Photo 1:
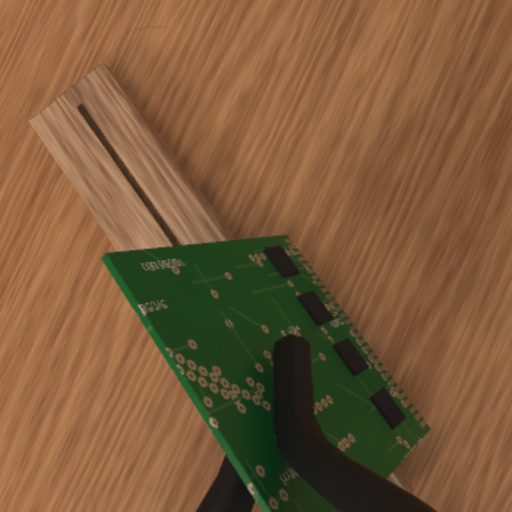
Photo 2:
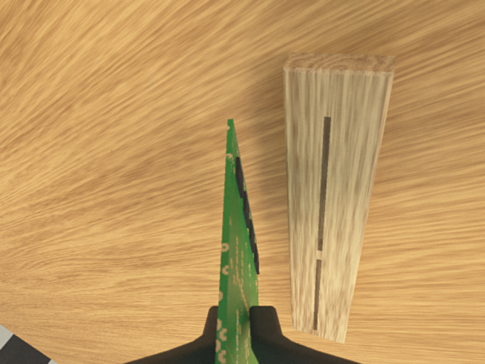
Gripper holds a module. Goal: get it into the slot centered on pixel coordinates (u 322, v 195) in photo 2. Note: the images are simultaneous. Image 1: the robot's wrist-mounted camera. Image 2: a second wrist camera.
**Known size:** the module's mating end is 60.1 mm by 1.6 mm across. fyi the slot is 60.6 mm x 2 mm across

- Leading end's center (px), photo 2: [244, 189]
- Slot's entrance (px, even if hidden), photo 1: [272, 381]
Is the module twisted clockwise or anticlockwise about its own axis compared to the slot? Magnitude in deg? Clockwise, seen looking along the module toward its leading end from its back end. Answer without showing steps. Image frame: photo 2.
1 degree anticlockwise
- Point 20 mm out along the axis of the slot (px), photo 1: [257, 390]
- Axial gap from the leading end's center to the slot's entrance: 5.7 mm
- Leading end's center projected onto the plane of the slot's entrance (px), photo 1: [354, 328]
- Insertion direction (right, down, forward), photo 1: [0.16, 0.10, 0.98]
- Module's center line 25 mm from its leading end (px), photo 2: [244, 251]
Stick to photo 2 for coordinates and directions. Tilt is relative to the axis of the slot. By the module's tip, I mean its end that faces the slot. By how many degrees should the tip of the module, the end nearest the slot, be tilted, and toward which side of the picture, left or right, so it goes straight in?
21° to the right
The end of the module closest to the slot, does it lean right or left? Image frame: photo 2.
It leans left.
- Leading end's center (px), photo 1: [353, 328]
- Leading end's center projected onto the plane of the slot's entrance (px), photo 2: [250, 179]
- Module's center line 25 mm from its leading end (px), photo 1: [311, 348]
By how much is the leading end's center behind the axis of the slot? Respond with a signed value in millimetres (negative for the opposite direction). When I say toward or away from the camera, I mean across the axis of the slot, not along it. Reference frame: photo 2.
+6.2
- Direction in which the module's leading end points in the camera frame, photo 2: [0.00, -0.71, 0.70]
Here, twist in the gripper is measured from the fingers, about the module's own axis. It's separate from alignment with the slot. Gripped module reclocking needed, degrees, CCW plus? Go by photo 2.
-8°
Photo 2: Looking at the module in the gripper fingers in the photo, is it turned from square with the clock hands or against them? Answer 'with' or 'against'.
against
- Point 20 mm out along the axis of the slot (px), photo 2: [309, 240]
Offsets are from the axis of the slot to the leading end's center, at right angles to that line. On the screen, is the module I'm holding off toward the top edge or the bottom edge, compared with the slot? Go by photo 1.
top
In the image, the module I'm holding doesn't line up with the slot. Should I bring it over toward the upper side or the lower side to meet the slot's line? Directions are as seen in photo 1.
lower
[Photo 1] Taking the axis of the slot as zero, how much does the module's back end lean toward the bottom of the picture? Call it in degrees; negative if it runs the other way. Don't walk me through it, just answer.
+8
